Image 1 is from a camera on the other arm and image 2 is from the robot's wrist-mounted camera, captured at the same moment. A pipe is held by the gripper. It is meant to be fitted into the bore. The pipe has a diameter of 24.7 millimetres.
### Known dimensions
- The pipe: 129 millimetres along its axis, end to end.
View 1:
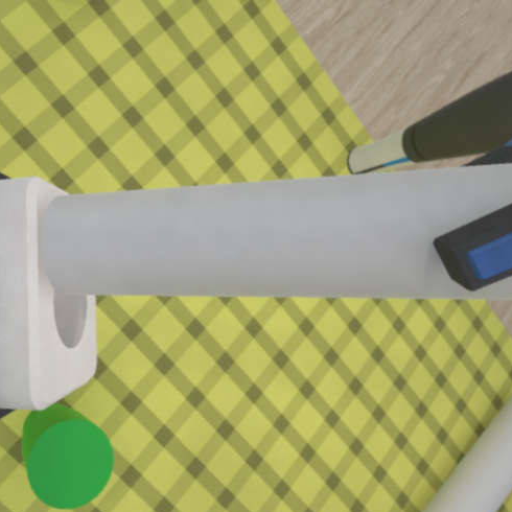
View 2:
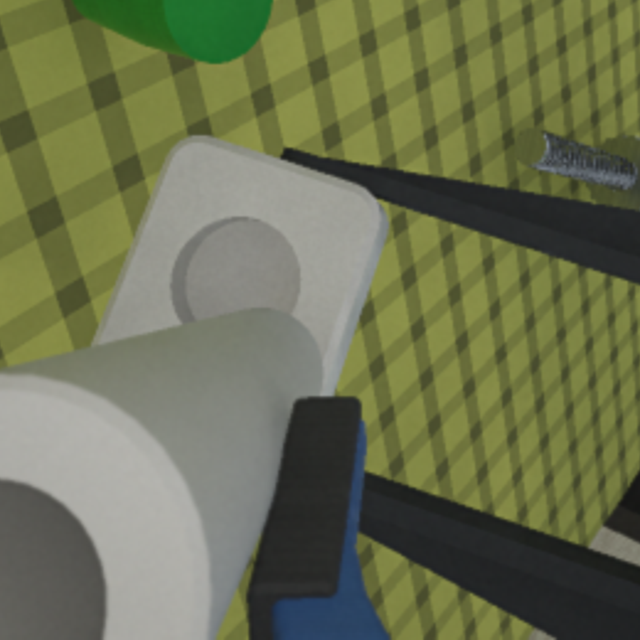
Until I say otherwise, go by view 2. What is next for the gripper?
Tilt the pipe's tail end 4.1 degrees left, pivoting on its tip. Shift the pipe 5.4 mm left and 17.0 mm up in the image. Then slide it straight in.
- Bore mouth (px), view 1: (71, 302)
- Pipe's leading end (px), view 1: (65, 245)
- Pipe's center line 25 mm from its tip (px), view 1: (162, 242)
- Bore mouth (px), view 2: (235, 282)
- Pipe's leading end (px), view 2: (256, 375)
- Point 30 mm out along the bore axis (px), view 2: (196, 284)
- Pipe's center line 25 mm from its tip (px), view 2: (238, 391)
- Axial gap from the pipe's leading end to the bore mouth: 2.5 mm
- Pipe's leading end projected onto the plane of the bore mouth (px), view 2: (259, 374)
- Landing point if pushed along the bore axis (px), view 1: (55, 246)
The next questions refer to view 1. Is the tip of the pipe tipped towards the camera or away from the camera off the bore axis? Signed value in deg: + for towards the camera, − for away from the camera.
-3.8
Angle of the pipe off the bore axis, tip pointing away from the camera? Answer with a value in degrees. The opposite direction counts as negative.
3.8
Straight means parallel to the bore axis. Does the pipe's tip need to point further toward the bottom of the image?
Yes
